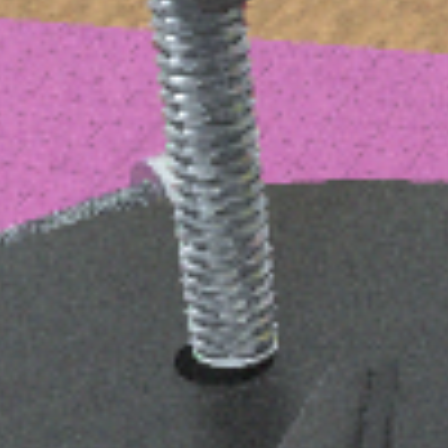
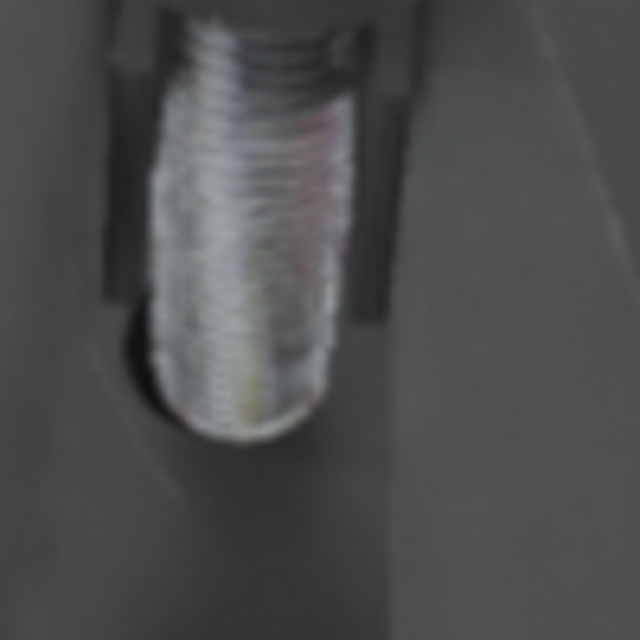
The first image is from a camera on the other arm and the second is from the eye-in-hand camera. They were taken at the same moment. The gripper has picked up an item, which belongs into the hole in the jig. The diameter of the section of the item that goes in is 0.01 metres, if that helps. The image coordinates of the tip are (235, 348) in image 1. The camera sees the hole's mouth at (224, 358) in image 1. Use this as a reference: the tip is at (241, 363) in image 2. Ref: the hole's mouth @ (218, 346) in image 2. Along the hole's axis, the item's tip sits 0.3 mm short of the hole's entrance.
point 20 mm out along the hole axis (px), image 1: (204, 195)
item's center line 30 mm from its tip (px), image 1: (206, 91)
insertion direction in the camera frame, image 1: [0.01, 0.83, 0.55]
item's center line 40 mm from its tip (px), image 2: (267, 31)
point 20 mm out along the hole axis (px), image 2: (211, 199)
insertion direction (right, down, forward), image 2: [-0.02, 0.52, 0.86]
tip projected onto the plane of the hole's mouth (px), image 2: (241, 365)
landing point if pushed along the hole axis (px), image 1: (236, 351)
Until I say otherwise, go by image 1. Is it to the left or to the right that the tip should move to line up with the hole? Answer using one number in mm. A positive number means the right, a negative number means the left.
-1
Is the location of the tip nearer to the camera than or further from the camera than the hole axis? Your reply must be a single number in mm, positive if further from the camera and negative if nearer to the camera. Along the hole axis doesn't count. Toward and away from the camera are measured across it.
1
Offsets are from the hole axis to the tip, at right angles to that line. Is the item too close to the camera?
No.
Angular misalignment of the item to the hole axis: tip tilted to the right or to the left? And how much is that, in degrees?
0°
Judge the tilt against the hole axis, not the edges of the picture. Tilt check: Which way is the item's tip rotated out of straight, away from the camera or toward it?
The tip is rotated 2° toward the camera.
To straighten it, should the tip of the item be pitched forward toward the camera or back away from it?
The tip should be pitched back away from the camera.
